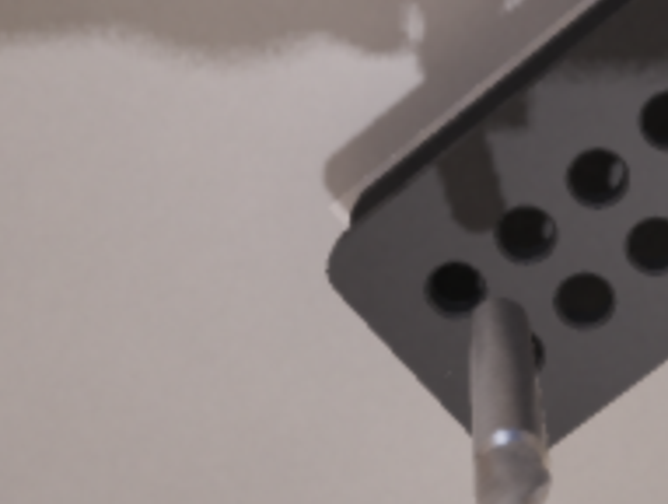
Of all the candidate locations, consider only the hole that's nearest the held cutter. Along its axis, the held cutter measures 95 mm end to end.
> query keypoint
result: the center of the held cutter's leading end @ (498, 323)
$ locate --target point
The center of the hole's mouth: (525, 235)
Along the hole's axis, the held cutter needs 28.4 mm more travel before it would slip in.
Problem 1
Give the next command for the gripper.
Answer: Swing the held cutter's rear end 5° left and 2° to the far side, pivoting on its leading end. Move the held cutter 3.4 mm right and 4.2 mm to the near side. Then push it straight in.
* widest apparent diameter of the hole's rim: 55 px
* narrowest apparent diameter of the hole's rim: 51 px
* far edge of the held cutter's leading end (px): (497, 345)
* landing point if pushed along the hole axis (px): (506, 253)
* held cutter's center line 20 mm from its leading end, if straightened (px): (492, 386)
